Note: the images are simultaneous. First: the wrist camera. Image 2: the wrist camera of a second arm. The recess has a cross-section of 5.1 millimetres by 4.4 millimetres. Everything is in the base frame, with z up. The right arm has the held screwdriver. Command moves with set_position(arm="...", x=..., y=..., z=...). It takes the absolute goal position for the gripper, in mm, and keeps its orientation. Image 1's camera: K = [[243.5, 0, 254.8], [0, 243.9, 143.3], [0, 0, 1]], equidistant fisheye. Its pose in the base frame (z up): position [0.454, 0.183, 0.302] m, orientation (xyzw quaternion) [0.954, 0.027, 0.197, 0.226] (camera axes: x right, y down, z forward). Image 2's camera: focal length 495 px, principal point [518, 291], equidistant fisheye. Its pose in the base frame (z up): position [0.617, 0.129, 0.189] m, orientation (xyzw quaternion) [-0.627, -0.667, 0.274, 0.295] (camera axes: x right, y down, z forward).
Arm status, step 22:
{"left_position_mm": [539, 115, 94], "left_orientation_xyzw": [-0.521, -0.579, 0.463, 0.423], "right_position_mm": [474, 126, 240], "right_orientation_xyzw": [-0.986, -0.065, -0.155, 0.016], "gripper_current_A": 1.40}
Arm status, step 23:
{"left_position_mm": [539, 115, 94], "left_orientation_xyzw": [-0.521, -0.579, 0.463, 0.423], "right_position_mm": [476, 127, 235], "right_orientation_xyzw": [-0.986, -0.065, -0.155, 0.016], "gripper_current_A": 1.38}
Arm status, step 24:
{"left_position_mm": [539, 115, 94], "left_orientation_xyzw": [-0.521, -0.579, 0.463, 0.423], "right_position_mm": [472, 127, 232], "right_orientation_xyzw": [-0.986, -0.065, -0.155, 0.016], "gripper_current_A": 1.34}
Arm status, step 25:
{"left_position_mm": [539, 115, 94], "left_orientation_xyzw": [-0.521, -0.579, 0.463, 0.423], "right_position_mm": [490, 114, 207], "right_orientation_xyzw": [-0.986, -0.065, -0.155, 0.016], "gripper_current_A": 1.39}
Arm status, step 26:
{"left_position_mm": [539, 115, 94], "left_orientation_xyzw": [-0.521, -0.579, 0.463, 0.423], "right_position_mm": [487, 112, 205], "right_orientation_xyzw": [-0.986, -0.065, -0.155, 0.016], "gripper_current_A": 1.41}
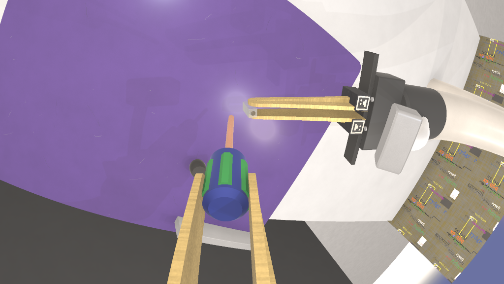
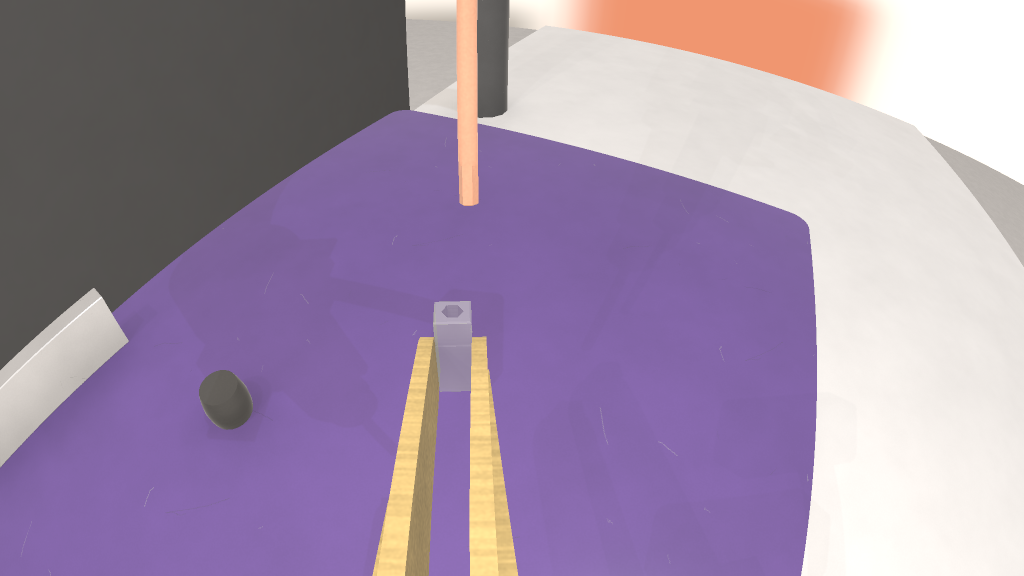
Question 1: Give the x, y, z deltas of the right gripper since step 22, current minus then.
[13, -14, -35]
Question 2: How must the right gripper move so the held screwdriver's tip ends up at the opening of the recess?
set_position(arm="right", x=512, y=111, z=192)
